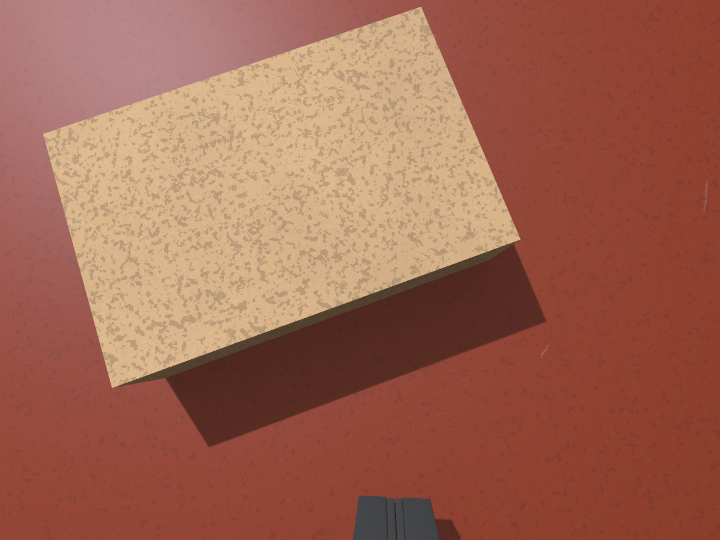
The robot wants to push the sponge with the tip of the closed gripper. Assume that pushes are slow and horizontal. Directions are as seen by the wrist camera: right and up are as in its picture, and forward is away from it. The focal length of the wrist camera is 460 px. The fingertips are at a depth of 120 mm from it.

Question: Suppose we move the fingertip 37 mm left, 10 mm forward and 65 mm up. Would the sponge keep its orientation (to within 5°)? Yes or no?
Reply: No

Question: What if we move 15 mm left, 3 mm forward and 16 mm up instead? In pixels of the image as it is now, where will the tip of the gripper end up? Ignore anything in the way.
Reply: [338, 443]
